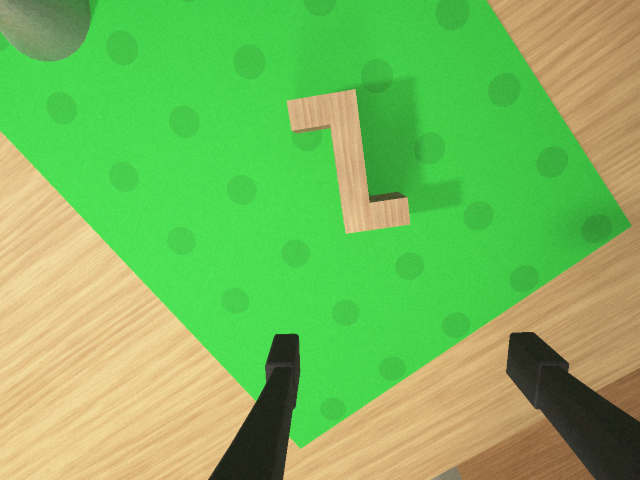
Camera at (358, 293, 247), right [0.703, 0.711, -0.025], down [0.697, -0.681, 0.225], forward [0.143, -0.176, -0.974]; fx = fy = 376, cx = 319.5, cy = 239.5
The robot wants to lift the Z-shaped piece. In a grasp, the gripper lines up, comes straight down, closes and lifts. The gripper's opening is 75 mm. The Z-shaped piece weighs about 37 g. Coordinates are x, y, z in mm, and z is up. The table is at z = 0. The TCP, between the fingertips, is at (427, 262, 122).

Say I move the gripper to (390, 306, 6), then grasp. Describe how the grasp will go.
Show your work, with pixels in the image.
Open fingertips: (320, 176) and (439, 174)
Their height above the table: 6 mm
Way in: clear.
The fingers overlap it by 26 mm from their tips.
Width at the pads: 18 mm
Once gripped, the pads press on it head-on.
Weight: about 37 g
Center of mass: (349, 163), 8 mm horizontally from the middle of where it's gripped
The pads can hold that.
Answer: It's held firmly, and lifts cleanly.

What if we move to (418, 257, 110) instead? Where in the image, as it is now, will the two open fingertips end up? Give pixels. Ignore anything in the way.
(277, 330) and (467, 329)

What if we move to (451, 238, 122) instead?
(300, 433) and (496, 433)

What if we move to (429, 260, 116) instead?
(299, 351) and (497, 350)

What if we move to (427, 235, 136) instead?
(240, 425) and (461, 425)
